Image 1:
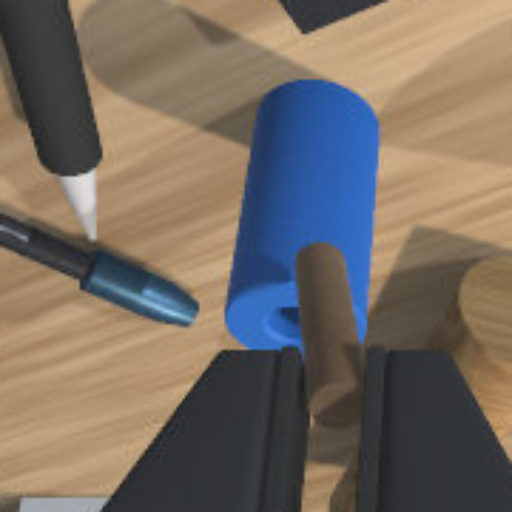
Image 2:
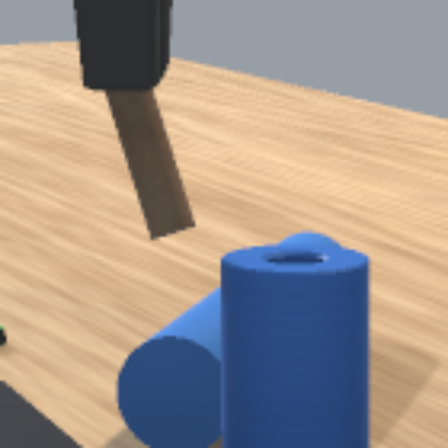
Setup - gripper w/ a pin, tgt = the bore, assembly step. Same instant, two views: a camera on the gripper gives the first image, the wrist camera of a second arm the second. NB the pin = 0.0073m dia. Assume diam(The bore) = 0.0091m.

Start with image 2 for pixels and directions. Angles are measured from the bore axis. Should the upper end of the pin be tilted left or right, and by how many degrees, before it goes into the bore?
Right, 17 degrees
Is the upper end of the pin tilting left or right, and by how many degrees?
Left, 17 degrees
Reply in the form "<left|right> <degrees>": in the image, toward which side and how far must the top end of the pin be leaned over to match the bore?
right 17
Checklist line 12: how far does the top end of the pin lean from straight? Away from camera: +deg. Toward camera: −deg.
13°
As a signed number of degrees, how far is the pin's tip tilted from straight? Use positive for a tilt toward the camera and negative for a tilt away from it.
+13°
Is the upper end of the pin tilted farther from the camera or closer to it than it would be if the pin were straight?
farther
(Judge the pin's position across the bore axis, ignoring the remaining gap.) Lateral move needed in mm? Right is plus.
19 mm
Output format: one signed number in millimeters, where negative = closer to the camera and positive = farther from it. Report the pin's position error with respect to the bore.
8
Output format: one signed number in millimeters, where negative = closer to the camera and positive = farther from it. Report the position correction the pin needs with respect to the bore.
-8
